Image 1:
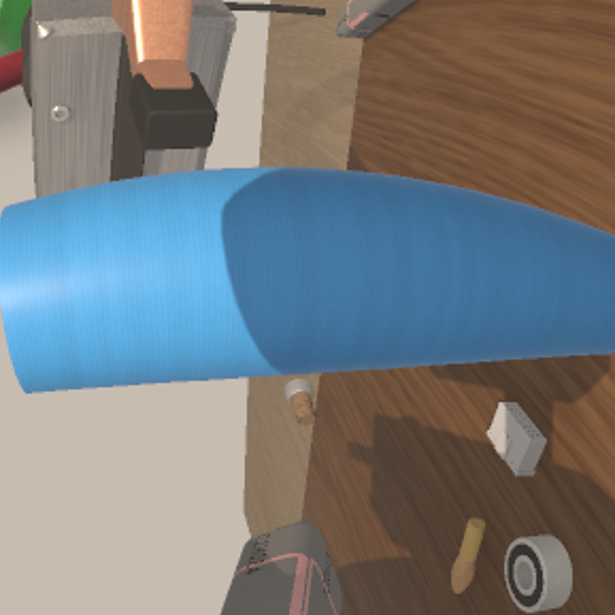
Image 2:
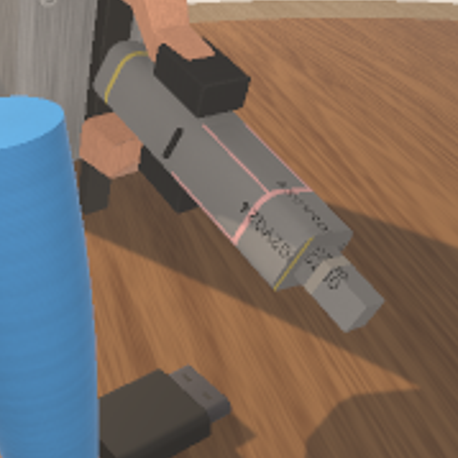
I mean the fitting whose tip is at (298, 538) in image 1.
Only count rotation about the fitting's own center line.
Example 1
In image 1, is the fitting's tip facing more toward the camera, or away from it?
Away
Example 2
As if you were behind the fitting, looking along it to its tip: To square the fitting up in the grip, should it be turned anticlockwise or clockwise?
Clockwise
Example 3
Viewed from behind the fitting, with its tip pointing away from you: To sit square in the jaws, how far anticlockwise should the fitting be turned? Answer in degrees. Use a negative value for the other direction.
-18.4
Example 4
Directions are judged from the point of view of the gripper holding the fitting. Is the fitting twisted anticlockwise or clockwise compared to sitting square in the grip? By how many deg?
18.4° anticlockwise
